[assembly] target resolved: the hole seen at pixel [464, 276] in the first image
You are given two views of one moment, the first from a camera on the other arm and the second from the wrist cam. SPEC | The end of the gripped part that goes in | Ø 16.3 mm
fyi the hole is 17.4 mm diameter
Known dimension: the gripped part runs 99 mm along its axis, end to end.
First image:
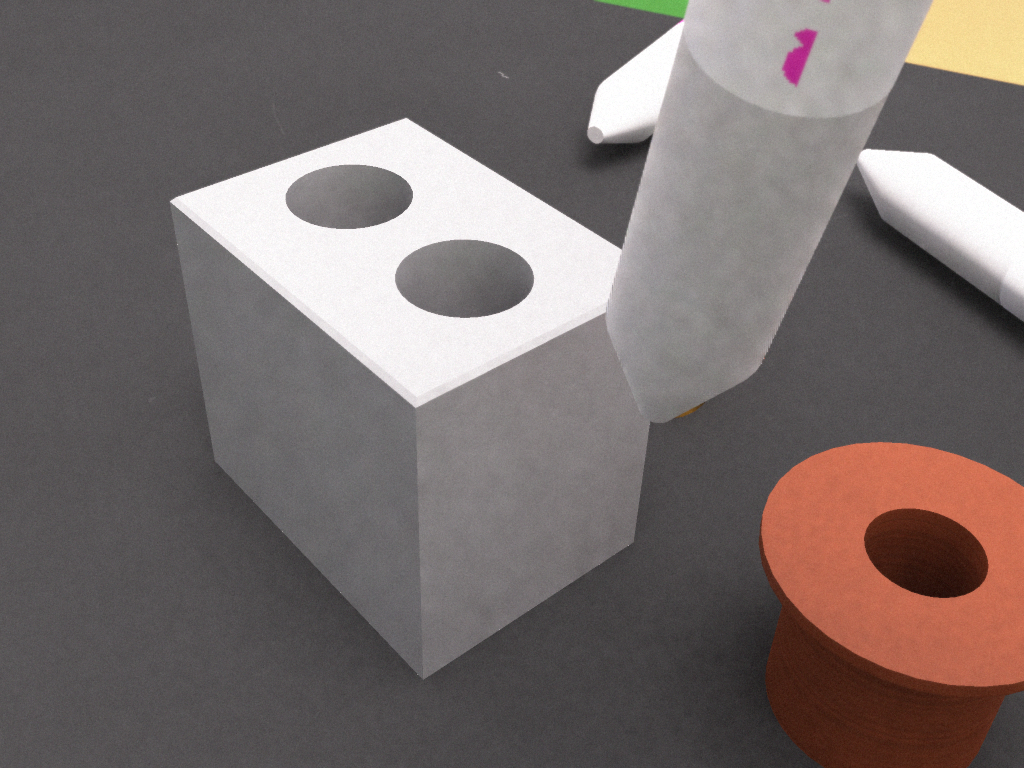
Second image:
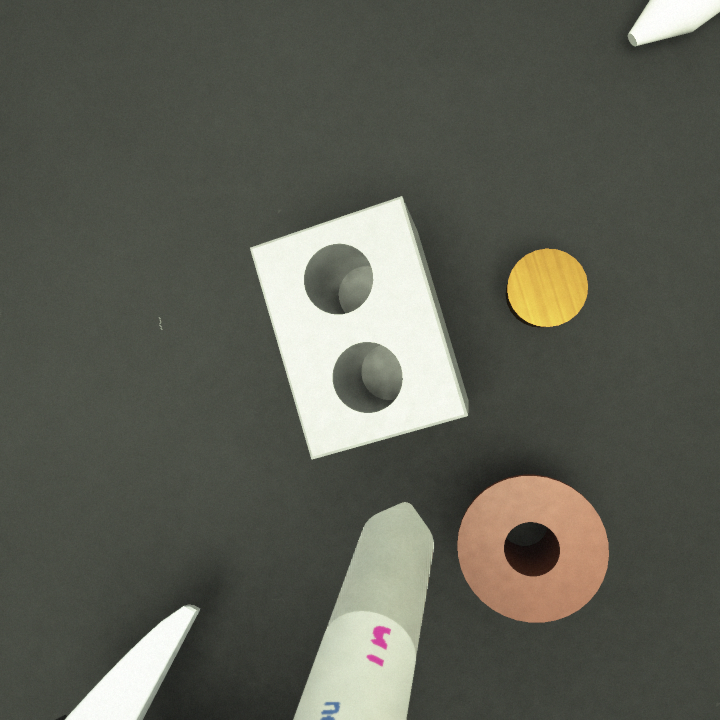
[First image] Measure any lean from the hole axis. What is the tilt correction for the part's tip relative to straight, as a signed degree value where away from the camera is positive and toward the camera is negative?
-15.2°

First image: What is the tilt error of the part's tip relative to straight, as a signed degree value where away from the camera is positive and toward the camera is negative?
+15.2°

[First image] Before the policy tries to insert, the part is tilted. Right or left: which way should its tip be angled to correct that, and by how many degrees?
Right, 5.4 degrees

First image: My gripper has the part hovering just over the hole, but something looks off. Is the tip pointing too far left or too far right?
Too far left.

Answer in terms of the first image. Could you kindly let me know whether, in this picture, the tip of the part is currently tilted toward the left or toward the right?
The tip is tilted toward the left.

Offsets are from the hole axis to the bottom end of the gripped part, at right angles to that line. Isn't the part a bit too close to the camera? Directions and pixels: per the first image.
Yes

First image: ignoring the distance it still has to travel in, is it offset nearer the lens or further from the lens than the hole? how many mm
nearer the lens, 23.7 mm

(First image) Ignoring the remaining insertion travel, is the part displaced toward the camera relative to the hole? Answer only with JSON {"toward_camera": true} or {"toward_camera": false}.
{"toward_camera": true}

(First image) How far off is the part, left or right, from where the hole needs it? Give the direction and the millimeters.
23.2 mm right
